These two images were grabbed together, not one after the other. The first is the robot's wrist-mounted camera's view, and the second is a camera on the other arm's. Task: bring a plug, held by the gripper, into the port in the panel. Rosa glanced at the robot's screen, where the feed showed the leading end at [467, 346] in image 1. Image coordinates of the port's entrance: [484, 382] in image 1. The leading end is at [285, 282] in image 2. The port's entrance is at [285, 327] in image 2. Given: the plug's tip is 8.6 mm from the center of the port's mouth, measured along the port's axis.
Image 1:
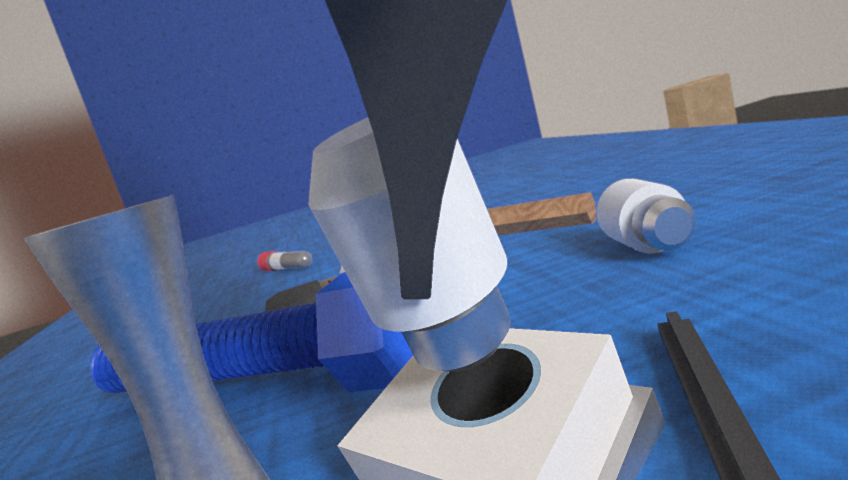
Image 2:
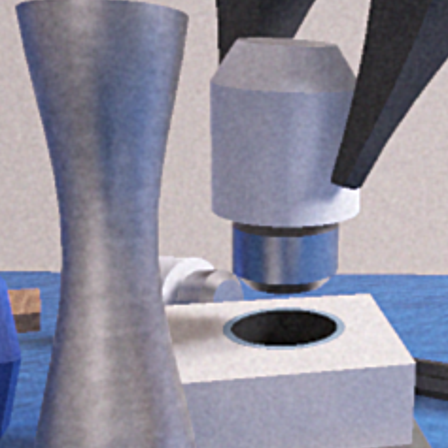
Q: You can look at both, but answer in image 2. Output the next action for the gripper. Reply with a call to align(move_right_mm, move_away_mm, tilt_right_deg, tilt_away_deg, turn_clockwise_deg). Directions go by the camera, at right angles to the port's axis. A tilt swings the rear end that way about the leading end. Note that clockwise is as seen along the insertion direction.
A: align(0.0, 0.0, 0, 0, 0)
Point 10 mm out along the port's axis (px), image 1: [464, 340]
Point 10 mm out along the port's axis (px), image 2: [285, 275]
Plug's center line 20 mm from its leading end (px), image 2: [286, 175]
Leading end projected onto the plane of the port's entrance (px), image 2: [285, 327]
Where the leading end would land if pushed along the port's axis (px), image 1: [484, 382]
